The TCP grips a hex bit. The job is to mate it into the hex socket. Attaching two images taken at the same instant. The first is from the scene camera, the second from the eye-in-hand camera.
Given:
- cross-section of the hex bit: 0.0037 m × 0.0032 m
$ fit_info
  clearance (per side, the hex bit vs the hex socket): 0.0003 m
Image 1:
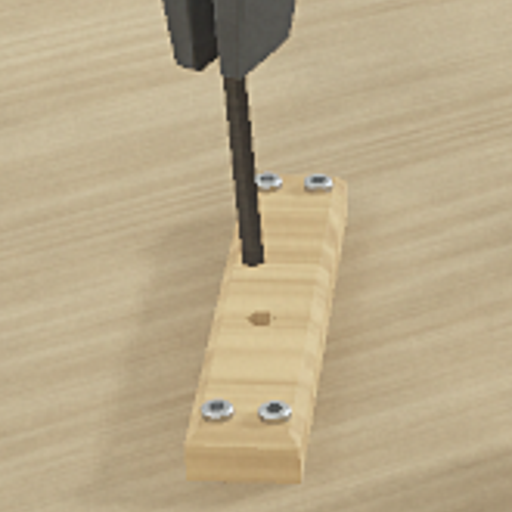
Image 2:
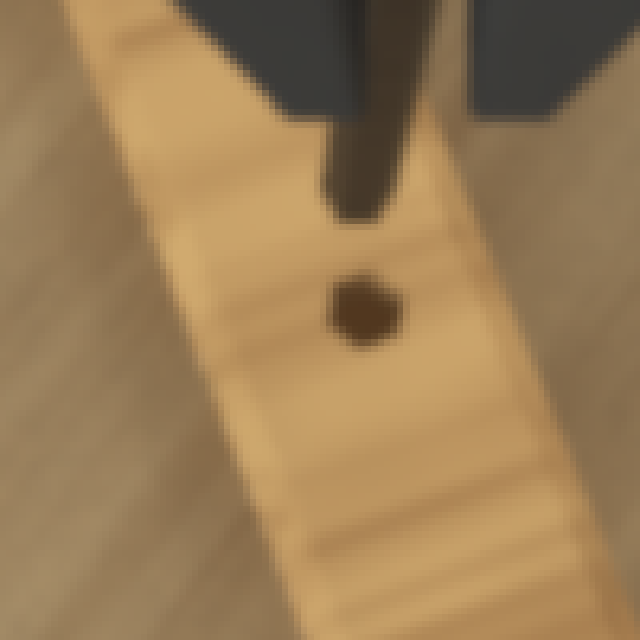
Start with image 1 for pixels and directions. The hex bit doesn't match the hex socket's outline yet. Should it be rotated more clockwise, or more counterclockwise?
It should be rotated more counterclockwise.

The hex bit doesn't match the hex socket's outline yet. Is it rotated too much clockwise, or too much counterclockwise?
It's rotated too much clockwise.

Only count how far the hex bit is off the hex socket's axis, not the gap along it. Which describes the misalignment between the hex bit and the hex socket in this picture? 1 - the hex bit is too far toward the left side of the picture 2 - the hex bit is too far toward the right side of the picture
1

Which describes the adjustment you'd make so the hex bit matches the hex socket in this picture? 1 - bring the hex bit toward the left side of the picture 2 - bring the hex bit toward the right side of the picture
2

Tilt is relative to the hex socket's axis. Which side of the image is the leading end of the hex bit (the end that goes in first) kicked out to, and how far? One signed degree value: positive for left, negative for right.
-3°

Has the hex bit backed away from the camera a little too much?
No
